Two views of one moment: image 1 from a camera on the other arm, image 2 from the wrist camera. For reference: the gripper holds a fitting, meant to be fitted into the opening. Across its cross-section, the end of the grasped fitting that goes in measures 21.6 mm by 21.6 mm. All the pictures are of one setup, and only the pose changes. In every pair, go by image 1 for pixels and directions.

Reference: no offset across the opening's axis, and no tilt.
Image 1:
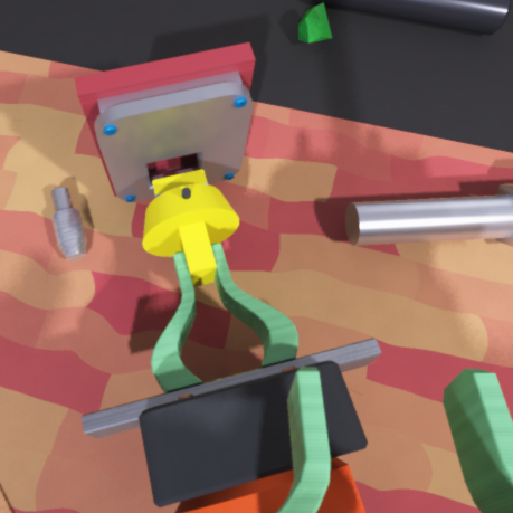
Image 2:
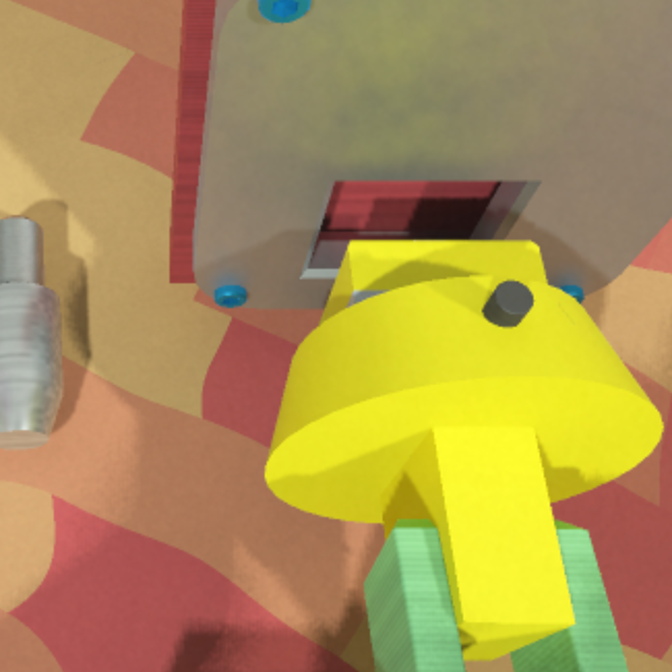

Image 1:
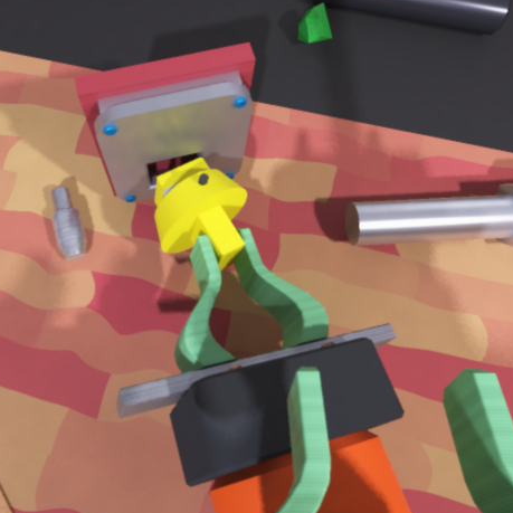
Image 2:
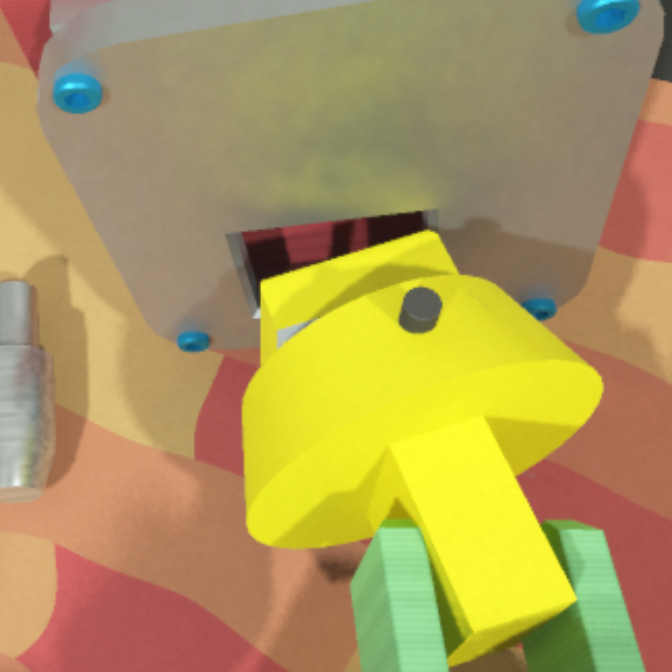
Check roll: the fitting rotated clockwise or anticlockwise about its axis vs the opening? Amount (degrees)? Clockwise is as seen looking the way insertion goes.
Clockwise, 8°
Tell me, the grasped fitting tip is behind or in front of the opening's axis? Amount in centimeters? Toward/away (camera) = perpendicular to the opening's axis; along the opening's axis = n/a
In front, 0.02 cm
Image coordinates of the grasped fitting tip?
(176, 178)
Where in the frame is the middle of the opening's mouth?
(174, 171)
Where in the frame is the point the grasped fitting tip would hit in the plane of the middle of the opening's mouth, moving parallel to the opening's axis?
(174, 170)

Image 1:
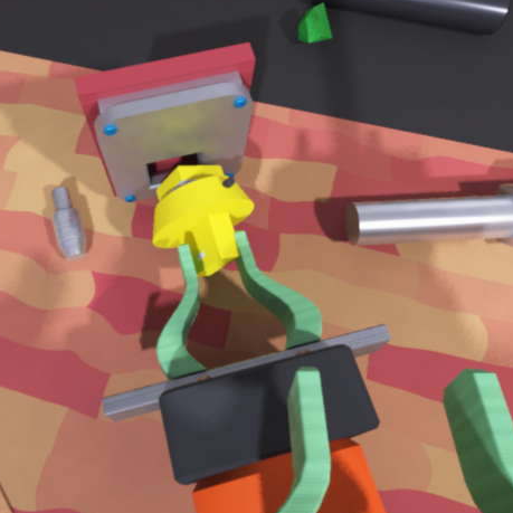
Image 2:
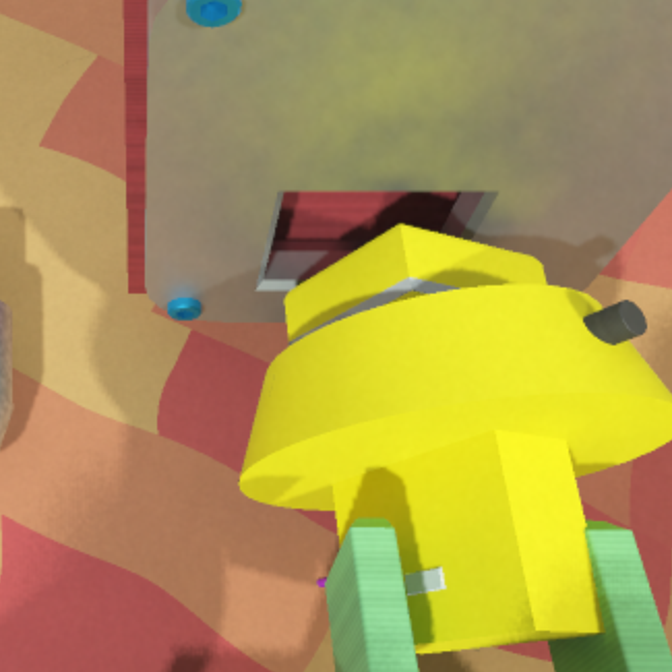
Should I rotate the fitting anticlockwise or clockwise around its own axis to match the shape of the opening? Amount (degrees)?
Anticlockwise, 28°
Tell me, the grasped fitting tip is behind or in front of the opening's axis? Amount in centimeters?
Behind, 0.26 cm
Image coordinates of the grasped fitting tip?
(187, 176)
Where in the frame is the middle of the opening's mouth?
(174, 171)
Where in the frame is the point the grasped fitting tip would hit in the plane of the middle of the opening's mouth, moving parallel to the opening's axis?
(186, 170)
